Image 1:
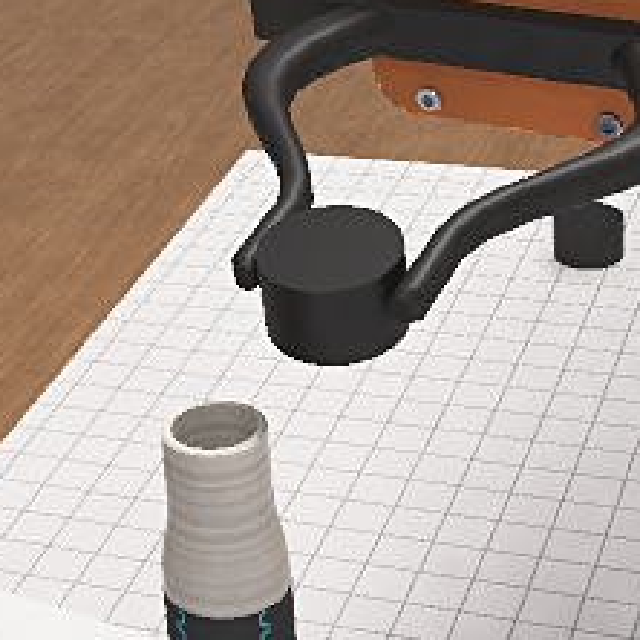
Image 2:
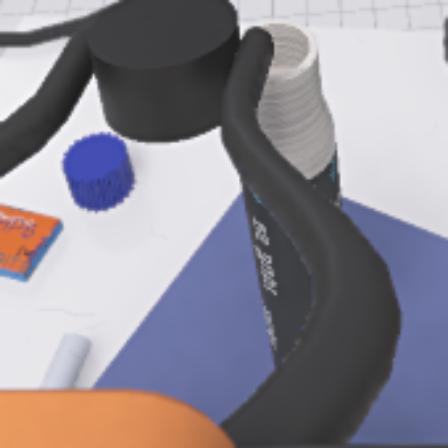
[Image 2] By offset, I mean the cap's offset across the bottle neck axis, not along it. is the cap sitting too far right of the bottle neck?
no
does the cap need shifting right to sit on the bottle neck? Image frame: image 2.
yes
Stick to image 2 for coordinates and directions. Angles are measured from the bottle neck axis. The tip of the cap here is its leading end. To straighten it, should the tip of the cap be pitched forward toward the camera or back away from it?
The tip should be pitched back away from the camera.
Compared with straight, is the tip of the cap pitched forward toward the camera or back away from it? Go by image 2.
The tip is pitched forward toward the camera.
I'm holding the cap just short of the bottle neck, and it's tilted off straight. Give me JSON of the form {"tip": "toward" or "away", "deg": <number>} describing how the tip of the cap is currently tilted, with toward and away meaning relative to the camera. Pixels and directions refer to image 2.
{"tip": "toward", "deg": 10}
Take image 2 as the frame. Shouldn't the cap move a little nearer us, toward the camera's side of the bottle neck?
No
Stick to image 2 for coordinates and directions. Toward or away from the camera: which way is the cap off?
Toward the camera
